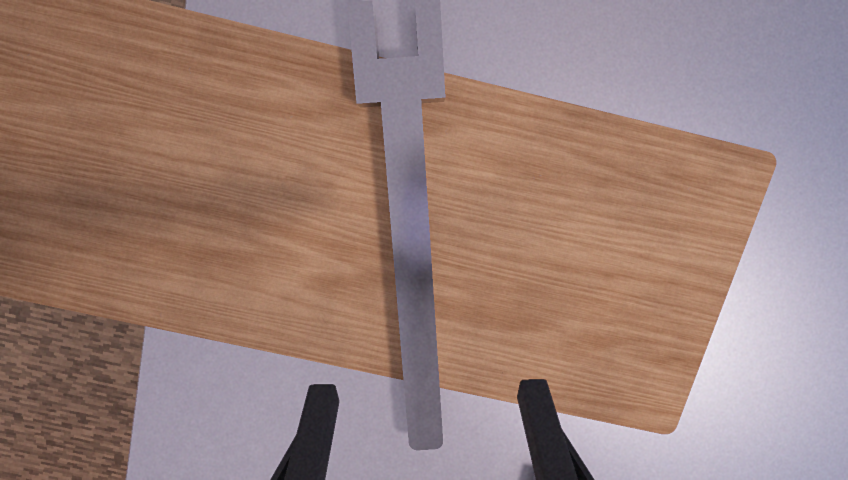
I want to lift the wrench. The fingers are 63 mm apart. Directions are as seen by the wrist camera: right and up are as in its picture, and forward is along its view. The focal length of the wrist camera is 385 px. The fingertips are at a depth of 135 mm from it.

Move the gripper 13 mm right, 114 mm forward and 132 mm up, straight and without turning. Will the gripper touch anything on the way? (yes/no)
yes

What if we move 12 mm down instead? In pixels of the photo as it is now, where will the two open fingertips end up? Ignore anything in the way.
(338, 426) and (517, 421)

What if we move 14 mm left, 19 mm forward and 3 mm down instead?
(314, 380) and (471, 376)

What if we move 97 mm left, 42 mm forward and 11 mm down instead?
(146, 381) and (283, 378)

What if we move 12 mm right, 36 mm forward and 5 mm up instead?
(384, 348) and (525, 345)

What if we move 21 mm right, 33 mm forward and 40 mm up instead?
(403, 272) and (548, 268)

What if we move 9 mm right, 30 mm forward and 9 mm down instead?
(375, 385) and (522, 382)

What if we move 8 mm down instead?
(338, 415) and (517, 411)
